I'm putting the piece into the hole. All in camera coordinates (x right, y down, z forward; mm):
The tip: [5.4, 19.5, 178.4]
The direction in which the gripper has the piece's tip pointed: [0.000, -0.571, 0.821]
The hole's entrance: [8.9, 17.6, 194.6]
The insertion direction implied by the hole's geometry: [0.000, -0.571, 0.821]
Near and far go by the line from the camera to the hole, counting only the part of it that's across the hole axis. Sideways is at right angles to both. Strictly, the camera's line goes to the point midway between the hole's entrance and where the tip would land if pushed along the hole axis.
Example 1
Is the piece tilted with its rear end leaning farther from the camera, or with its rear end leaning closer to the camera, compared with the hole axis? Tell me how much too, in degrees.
0°
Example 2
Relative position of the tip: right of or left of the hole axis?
Left
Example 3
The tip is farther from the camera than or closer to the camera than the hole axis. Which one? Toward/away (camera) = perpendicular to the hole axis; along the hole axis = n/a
Closer
